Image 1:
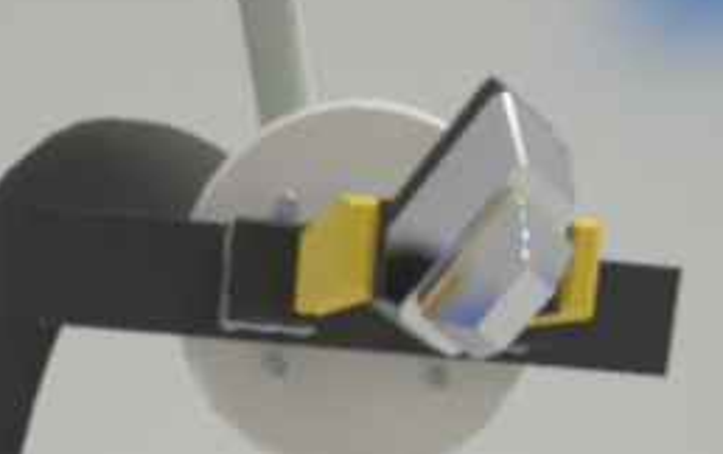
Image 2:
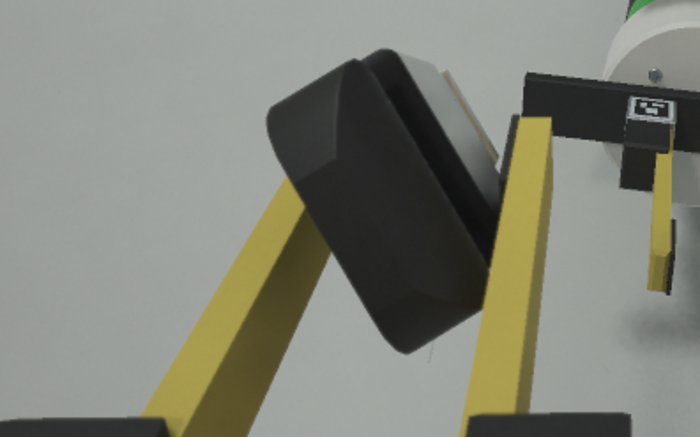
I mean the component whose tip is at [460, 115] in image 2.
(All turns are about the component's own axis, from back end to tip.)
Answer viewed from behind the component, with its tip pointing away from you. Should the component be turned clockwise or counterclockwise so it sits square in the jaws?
Clockwise
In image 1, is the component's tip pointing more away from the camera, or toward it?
Toward
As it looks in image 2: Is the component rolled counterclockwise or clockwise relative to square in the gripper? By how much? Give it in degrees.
31 degrees counterclockwise
